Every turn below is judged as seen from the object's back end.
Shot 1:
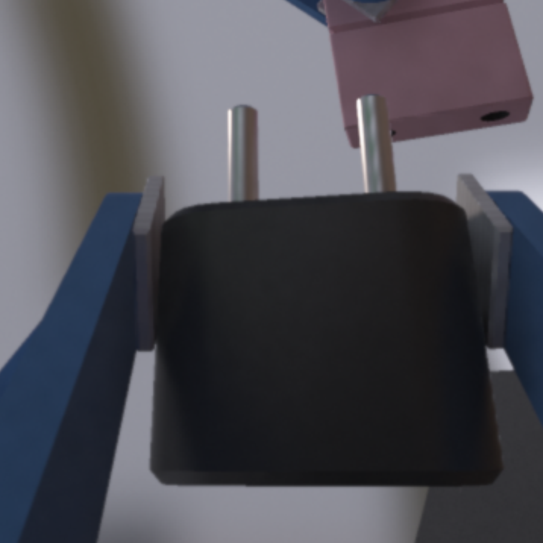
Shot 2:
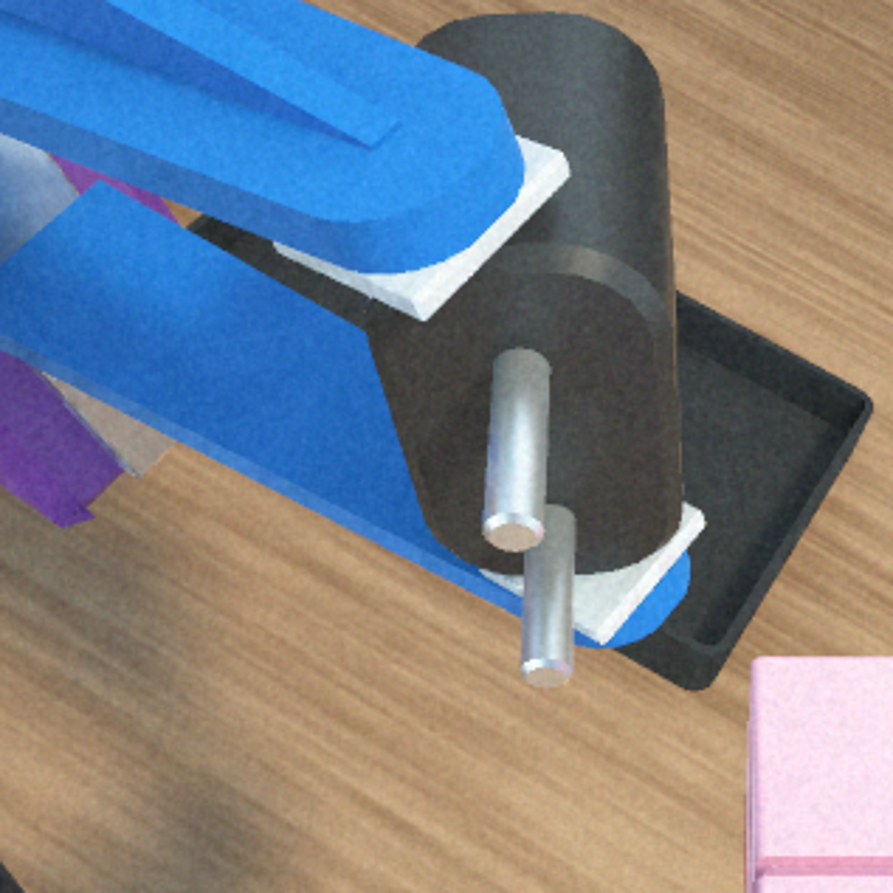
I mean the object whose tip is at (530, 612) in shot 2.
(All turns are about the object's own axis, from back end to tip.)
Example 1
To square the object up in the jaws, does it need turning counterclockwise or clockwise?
clockwise
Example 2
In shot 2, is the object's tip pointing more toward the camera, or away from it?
toward
